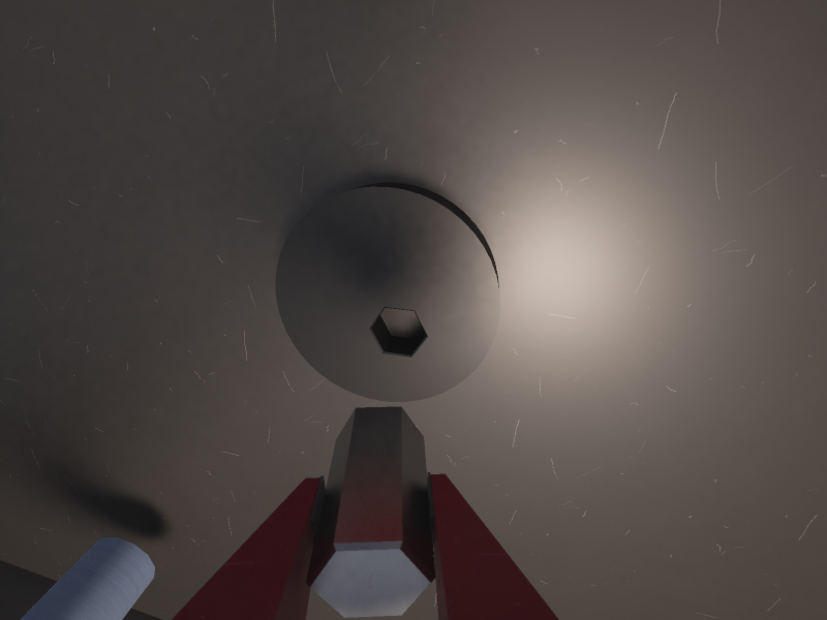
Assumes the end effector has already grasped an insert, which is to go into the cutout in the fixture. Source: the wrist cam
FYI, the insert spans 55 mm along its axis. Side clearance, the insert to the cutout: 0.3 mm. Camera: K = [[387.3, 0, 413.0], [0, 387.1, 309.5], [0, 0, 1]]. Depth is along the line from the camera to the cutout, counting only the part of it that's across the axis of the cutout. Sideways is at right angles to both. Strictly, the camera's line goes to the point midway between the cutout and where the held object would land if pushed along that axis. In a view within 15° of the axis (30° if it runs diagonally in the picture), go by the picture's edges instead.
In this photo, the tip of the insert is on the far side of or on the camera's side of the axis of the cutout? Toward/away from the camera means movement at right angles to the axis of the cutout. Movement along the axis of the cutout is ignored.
Camera's side

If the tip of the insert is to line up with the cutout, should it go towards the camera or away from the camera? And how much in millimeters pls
Away, 4.1 mm

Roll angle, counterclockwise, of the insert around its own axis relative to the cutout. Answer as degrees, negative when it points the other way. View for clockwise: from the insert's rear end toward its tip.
4

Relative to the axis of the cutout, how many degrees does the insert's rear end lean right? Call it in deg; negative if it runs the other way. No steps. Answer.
11
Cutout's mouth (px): [398, 332]
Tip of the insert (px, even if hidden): [380, 435]
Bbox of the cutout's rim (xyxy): [372, 308, 424, 355]
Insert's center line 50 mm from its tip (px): [371, 564]
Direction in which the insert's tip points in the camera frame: [-0.03, -0.40, 0.92]
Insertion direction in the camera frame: [0.17, -0.38, 0.91]
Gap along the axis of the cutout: 90.7 mm
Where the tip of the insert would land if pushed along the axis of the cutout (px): [417, 334]
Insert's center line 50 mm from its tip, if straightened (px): [335, 560]
